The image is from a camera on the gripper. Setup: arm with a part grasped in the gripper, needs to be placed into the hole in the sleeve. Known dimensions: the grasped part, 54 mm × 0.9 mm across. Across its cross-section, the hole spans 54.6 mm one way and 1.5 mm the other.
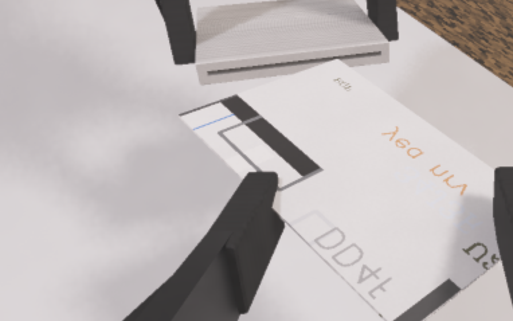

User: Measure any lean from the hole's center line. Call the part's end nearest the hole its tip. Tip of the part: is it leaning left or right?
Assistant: Left.

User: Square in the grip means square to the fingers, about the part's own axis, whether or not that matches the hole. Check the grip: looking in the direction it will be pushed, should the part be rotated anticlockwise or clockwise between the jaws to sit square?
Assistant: It should be rotated anticlockwise between the jaws.

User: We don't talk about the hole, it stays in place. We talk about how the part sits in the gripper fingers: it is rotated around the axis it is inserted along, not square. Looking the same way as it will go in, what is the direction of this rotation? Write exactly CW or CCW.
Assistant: CW

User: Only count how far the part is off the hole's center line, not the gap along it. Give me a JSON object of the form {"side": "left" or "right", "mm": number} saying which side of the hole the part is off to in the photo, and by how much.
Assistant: {"side": "left", "mm": 11}

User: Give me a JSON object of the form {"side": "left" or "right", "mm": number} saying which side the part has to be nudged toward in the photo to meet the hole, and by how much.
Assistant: {"side": "right", "mm": 11}

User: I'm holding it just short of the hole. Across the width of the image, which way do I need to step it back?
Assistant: To the right.

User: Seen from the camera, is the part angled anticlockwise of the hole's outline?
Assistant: No

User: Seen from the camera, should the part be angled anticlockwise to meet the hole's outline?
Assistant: Yes

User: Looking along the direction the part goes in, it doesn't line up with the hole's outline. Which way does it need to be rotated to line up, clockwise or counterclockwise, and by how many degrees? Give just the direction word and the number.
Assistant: counterclockwise 2.7

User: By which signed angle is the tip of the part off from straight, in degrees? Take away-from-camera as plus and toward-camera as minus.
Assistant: -18.2°

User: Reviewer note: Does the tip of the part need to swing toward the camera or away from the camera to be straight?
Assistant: The tip needs to swing 18.2° away from the camera.

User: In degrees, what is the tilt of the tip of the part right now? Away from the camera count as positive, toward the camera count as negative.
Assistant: -18.2°
